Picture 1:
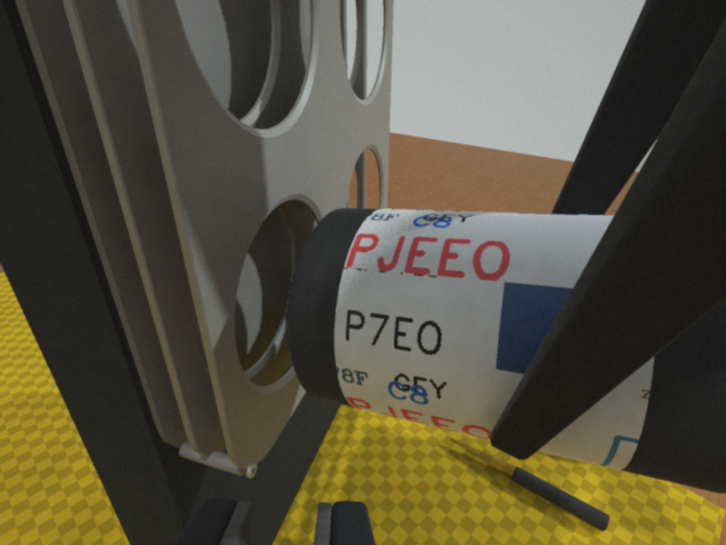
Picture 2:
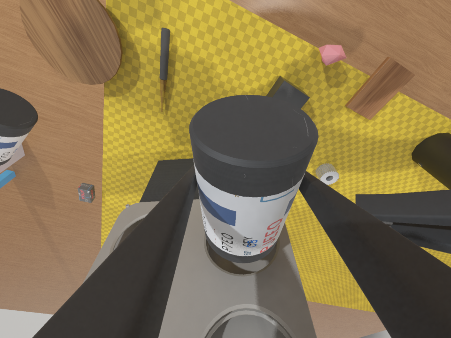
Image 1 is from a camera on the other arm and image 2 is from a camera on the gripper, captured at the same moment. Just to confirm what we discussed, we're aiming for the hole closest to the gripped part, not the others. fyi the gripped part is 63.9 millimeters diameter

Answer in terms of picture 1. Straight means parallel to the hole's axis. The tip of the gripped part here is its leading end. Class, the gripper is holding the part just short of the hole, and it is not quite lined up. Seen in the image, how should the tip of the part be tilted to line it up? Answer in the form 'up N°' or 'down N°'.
up 2°

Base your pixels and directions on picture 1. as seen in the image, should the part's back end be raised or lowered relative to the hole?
it should be lowered.

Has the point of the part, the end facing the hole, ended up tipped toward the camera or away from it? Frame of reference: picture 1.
Away from it
